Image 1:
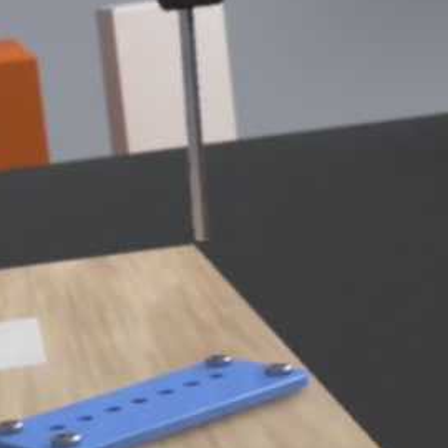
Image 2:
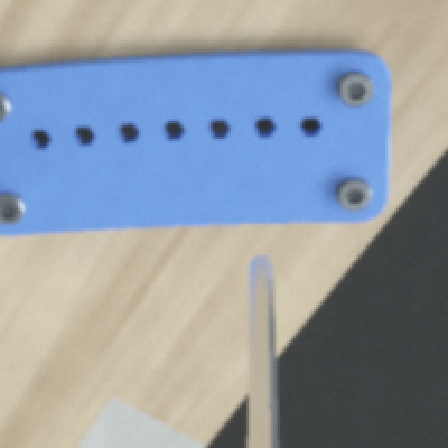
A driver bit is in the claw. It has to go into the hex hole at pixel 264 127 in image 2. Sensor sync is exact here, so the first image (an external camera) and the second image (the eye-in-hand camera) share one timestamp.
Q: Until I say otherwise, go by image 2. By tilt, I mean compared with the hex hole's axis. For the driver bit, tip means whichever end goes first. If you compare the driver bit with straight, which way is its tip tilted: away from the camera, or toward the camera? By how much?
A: Toward the camera, 3 degrees
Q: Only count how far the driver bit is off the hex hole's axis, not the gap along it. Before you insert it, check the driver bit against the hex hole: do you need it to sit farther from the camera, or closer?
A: Closer
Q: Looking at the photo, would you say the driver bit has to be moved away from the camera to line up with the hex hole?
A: No
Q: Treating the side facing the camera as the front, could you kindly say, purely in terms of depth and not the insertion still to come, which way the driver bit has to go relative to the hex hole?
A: Toward the front
